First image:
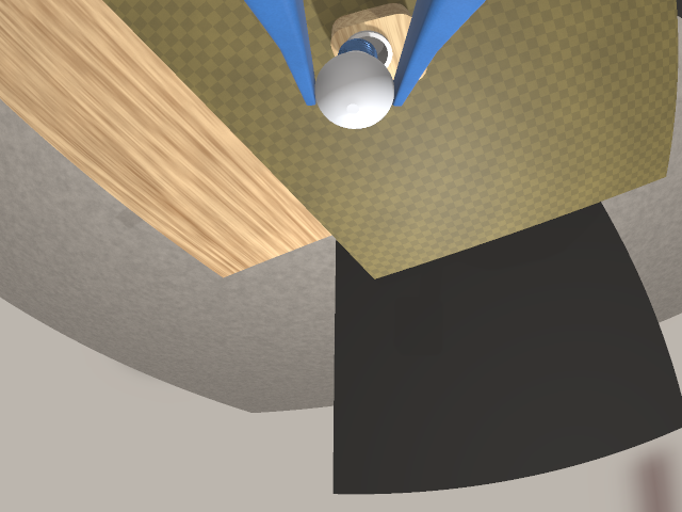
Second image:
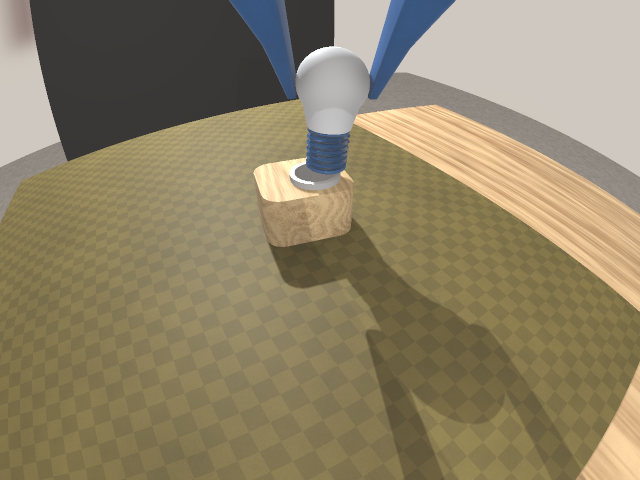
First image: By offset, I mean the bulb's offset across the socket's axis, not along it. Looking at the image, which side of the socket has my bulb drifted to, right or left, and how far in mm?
Left, 6.7 mm

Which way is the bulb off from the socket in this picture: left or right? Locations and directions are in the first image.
left

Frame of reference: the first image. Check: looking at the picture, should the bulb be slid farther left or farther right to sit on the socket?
Farther right

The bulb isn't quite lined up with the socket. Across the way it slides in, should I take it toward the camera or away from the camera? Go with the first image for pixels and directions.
away

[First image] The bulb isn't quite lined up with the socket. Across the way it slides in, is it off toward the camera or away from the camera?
toward

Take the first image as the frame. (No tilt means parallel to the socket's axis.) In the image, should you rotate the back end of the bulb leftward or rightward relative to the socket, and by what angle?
Rightward, 4°
